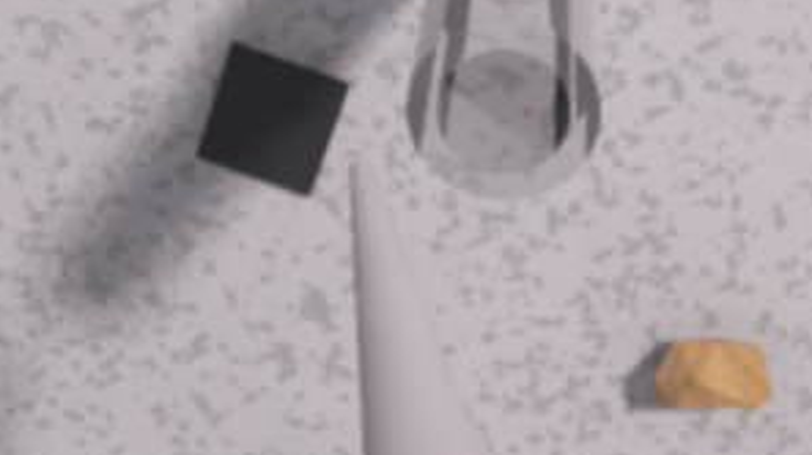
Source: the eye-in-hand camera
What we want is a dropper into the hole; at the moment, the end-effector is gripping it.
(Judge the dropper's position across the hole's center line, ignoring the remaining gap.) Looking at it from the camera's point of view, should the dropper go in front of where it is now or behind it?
front
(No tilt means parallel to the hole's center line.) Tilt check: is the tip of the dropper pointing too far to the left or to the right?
left
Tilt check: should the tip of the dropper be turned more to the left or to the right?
right
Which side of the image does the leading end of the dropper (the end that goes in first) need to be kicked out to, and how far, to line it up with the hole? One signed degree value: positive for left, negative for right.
-13°
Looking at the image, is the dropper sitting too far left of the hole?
Yes
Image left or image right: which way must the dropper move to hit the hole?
Image right
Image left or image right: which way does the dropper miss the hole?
Image left
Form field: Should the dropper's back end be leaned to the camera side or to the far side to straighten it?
The back end should be leaned 8° to the camera side.
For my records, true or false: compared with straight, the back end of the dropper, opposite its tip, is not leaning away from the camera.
False
